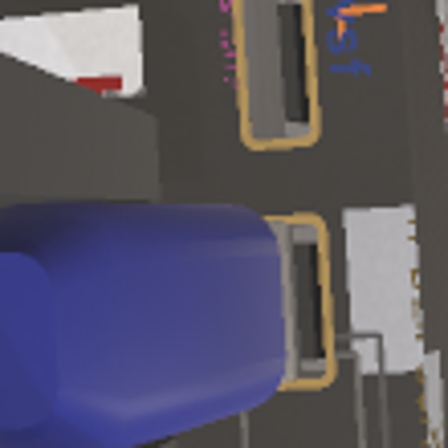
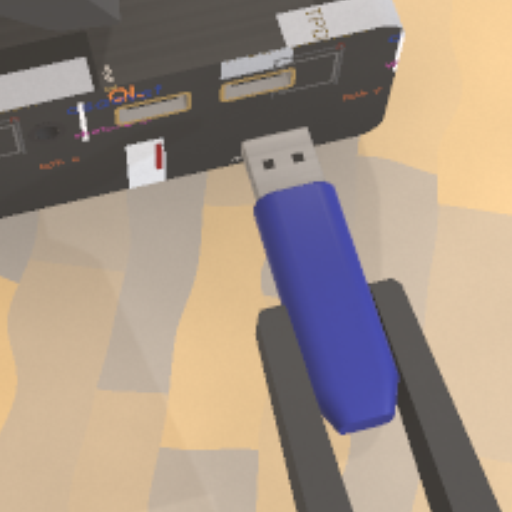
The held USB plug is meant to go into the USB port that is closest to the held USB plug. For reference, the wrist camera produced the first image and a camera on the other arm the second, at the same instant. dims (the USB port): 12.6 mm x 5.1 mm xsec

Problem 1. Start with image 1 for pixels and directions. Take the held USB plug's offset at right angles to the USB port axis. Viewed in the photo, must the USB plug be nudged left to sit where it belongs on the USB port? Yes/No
Yes
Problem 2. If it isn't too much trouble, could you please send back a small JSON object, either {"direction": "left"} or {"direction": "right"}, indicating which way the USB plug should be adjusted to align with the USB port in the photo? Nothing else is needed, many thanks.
{"direction": "left"}
